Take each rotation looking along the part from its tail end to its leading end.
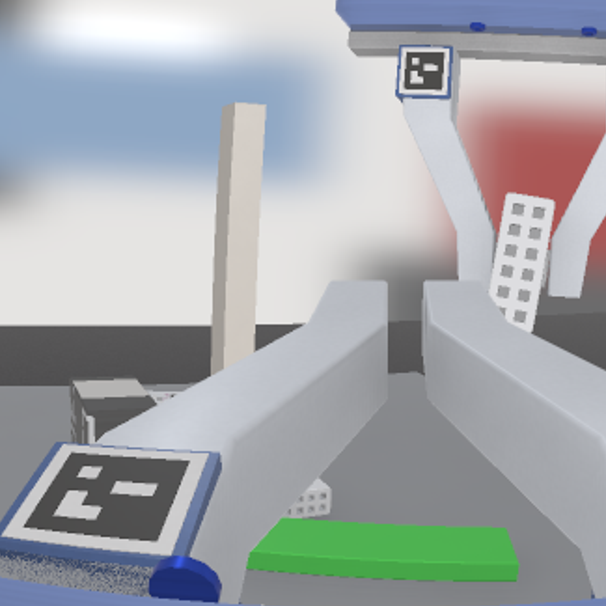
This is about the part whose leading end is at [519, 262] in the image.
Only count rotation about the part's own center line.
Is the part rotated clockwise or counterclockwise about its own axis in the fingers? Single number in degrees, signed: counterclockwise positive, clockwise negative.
6
